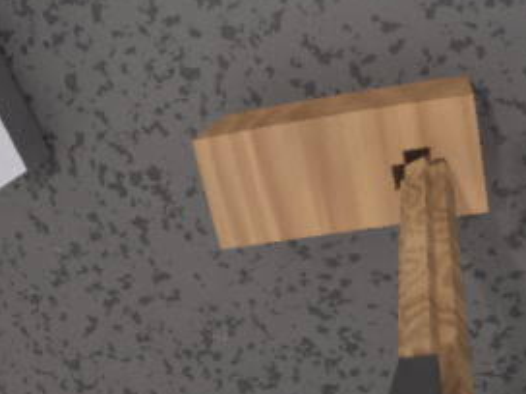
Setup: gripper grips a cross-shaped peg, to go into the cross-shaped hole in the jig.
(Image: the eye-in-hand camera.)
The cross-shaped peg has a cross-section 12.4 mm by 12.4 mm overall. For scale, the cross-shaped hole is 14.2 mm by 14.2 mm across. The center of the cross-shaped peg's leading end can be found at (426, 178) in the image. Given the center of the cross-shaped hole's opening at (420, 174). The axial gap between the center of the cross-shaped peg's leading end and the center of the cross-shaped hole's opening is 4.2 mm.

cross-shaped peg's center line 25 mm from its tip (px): (429, 238)
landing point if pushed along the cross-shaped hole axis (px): (426, 173)

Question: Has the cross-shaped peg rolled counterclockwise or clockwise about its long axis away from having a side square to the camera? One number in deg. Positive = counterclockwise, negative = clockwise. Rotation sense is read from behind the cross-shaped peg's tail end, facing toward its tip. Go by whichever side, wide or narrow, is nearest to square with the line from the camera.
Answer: 27.6

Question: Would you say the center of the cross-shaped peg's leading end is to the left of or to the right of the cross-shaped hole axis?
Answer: right

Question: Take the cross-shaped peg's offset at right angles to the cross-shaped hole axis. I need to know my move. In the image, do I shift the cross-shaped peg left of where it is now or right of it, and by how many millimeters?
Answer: Left of it, 1.7 mm

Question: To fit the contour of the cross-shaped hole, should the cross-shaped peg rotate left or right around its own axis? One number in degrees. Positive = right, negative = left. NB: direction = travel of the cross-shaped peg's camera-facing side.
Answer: 21.2

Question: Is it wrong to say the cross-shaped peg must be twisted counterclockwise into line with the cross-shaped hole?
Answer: Yes

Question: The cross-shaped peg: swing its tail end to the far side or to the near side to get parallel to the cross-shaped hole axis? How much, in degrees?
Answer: 15.0 degrees to the near side

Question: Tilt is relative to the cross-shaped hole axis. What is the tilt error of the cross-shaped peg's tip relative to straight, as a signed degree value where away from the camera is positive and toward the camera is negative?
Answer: -15.0°

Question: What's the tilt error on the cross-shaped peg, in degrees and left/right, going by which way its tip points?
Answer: 1.9° left

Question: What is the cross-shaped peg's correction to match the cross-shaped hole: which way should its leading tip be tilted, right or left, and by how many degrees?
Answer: Right, 1.9 degrees
